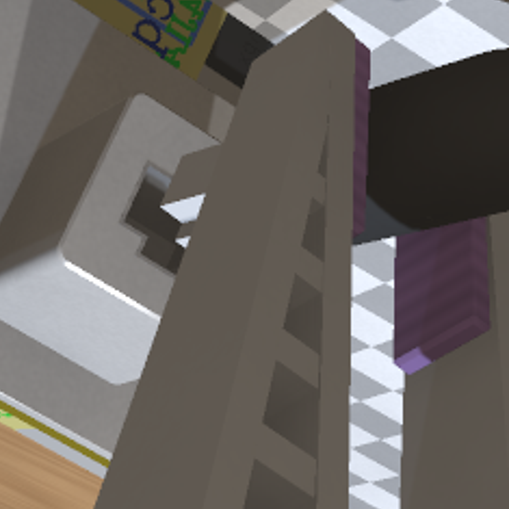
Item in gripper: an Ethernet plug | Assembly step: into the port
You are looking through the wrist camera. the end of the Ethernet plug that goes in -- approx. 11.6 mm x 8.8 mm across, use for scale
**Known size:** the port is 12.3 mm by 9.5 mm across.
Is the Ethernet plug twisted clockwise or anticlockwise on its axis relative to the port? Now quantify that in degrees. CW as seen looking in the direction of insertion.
0°
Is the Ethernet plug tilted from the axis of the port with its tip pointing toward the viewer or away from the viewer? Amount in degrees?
toward, 7°
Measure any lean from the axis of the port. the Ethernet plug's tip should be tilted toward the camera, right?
no
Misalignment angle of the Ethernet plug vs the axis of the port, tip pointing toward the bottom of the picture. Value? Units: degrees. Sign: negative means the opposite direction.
-5
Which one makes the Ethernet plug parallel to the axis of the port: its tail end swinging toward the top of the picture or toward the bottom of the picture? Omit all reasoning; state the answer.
up
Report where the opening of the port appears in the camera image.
[181, 221]
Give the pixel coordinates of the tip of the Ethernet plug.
[208, 210]
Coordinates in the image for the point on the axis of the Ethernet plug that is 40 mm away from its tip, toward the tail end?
[472, 138]
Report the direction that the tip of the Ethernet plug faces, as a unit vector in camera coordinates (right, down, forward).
[-0.66, 0.23, 0.71]
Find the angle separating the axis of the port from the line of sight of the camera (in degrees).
30°
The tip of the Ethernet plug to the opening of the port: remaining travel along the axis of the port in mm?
6.3 mm
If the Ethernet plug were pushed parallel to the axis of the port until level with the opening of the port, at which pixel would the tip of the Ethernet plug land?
[181, 221]
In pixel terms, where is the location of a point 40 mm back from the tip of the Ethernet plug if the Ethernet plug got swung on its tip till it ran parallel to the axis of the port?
[420, 119]
